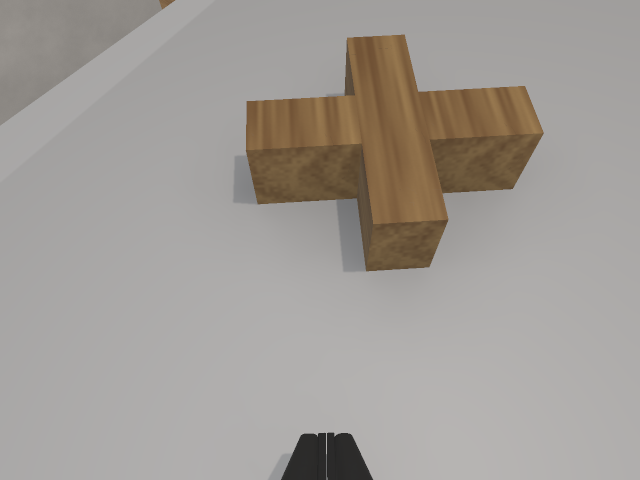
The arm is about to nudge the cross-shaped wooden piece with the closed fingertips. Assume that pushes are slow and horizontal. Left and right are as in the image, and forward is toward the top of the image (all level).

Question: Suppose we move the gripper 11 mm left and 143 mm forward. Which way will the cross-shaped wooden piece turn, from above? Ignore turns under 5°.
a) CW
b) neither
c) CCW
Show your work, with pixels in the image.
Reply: The push goes from (326, 442) to (297, 78).
In the image, it goes mostly up.
The center of mass is at (386, 147). Projected to the push's height, it's at (388, 136).
The push's line passes left of the center of mass.
Pushing up, left of the center of mass, turns it clockwise.
Answer: a

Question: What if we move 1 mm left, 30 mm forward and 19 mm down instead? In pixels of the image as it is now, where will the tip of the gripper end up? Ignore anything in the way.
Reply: (323, 353)

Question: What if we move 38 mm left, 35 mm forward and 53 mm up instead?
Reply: (147, 230)

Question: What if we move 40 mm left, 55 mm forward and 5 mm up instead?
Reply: (201, 256)
